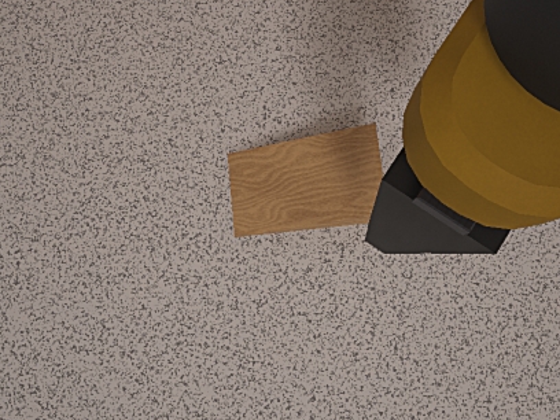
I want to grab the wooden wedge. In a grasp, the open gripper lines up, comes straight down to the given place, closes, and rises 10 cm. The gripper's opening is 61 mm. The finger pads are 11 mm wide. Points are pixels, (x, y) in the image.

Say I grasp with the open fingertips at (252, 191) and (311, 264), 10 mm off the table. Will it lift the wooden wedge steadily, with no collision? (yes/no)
no
